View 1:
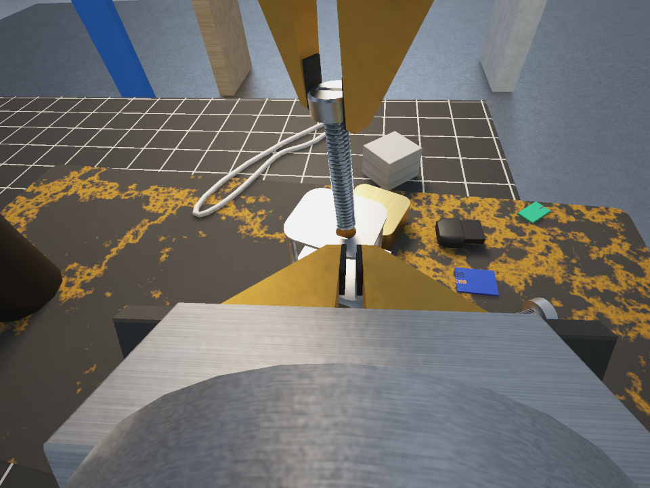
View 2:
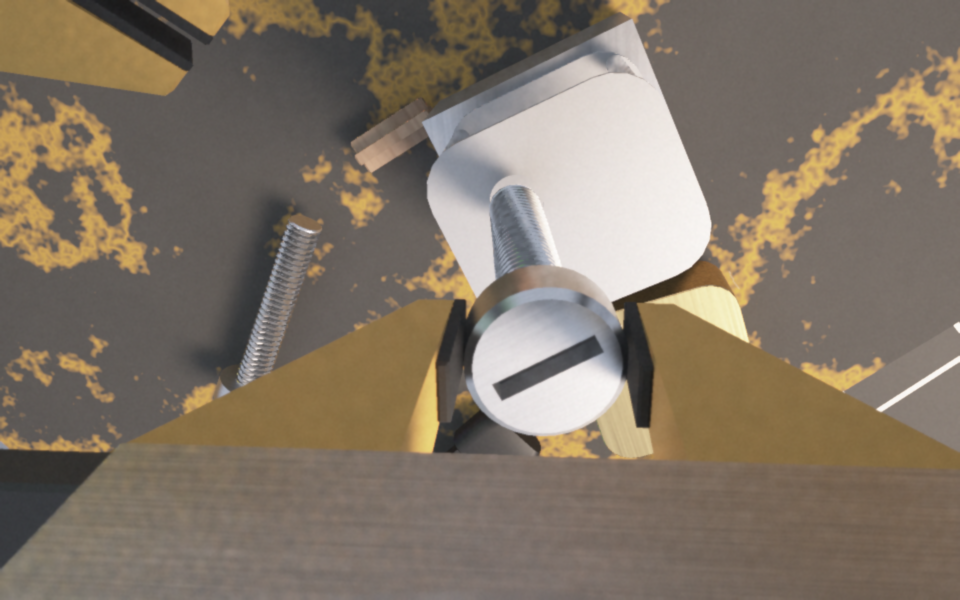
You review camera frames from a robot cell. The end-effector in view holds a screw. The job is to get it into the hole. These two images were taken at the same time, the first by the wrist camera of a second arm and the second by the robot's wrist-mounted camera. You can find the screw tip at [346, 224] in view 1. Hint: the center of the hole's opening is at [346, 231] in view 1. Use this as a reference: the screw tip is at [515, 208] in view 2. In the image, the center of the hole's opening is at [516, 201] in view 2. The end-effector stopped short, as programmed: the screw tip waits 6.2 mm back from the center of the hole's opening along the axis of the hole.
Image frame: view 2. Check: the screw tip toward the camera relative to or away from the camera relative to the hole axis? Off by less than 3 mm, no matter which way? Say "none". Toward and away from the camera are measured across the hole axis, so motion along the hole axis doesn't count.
none
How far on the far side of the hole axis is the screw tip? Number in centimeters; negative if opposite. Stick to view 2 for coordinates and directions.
+0.01
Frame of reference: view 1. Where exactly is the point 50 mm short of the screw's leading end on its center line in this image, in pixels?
[338, 147]
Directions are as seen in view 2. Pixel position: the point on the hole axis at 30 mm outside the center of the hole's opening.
[510, 241]
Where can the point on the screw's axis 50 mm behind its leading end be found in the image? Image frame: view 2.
[532, 292]
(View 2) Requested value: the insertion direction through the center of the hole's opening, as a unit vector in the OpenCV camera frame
[0.08, -0.38, 0.92]
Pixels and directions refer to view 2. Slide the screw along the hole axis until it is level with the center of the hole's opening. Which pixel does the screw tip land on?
[516, 201]
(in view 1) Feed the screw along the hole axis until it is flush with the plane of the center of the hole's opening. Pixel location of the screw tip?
[346, 231]
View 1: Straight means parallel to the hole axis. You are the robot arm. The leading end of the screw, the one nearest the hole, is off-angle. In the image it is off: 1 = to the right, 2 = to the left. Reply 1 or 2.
1
